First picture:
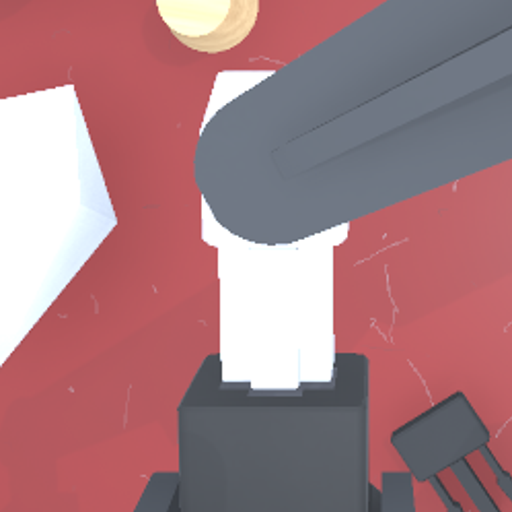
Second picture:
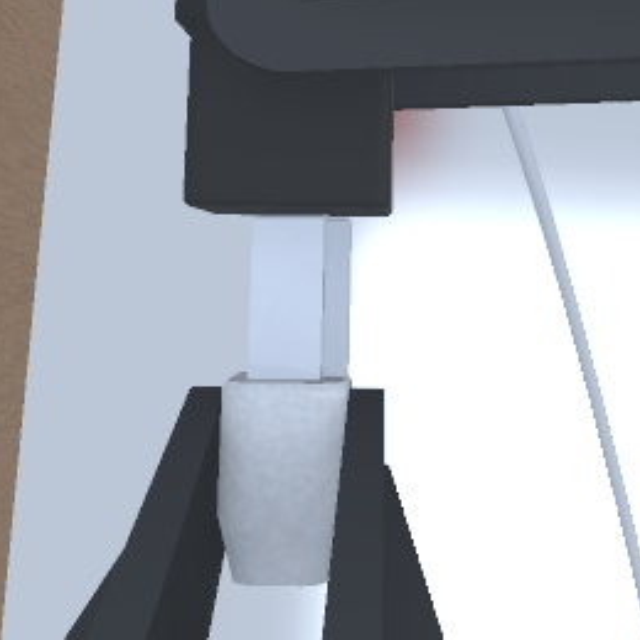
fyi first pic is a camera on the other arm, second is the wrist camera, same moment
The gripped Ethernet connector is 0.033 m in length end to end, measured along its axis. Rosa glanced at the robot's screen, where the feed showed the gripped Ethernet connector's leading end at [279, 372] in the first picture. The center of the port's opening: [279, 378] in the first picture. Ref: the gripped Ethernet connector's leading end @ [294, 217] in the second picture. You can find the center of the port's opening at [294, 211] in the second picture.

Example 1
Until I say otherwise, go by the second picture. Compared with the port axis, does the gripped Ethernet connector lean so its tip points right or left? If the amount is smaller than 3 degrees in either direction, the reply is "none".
none
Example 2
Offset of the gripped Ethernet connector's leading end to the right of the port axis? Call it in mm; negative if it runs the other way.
0
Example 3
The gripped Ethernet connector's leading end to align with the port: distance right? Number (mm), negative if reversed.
0
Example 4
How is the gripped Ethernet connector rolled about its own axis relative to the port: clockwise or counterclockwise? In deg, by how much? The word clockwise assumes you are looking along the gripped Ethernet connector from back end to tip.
0.0 degrees
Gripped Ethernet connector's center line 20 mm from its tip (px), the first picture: [276, 191]
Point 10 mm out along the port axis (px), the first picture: [278, 288]
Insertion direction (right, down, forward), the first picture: [0.00, 0.99, 0.16]
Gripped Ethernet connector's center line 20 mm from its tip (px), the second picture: [288, 431]
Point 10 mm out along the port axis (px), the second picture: [291, 316]
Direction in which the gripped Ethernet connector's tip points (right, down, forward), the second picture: [0.01, -0.99, 0.17]
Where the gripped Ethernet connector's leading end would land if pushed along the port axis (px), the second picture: [294, 211]
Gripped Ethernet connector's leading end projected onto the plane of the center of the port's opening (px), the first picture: [279, 378]
